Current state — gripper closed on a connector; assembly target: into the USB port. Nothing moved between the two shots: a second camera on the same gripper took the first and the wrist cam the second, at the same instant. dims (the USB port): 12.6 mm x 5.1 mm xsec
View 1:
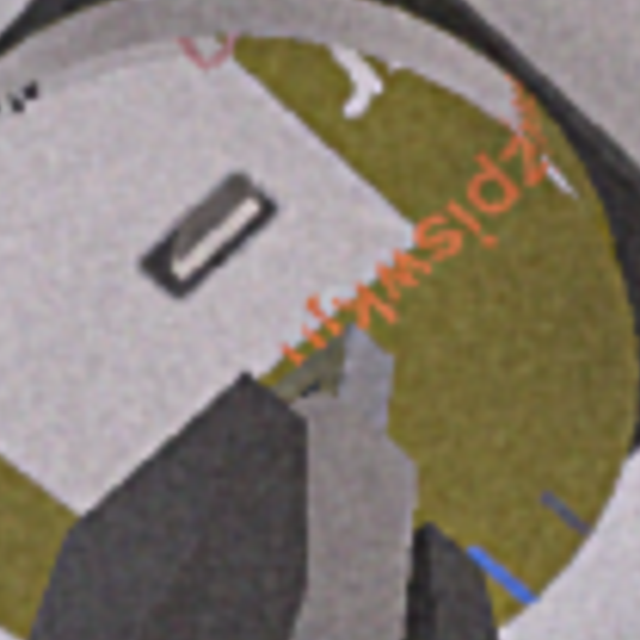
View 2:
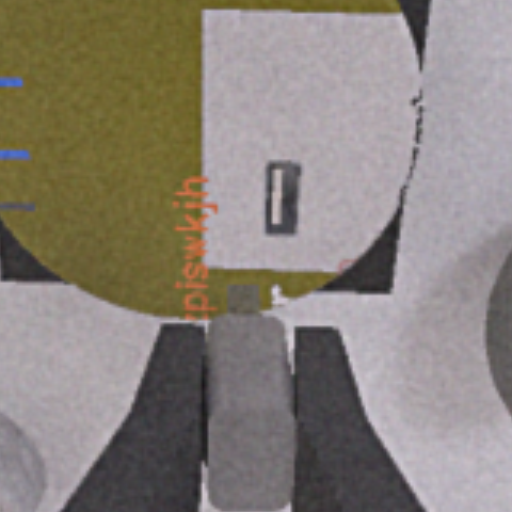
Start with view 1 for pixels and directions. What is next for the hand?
Tilt the connector's tail end 5.3° right, pivoting on its tip. Move the connector 9.1 mm left and 1.6 mm away from the camera. Then slide it straight in.
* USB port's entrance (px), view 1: (208, 237)
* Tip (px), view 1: (315, 386)
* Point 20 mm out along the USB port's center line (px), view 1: (195, 363)
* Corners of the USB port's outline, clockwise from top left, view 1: (135, 264), (237, 169), (281, 209), (179, 302)
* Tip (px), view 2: (242, 320)
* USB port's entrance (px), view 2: (282, 200)
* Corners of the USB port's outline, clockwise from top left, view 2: (268, 163), (300, 164), (296, 235), (264, 234)
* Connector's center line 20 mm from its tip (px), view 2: (247, 396)
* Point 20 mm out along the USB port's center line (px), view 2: (284, 262)
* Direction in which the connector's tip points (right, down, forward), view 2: [-0.03, -0.49, 0.87]
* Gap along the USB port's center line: 24.7 mm
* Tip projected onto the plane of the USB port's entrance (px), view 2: (245, 238)
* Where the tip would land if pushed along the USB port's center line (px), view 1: (316, 226)

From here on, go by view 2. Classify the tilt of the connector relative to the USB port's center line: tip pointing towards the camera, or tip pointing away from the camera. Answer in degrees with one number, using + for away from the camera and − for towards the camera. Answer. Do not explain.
4.8

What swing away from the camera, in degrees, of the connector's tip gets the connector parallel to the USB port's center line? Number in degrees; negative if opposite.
-4.8
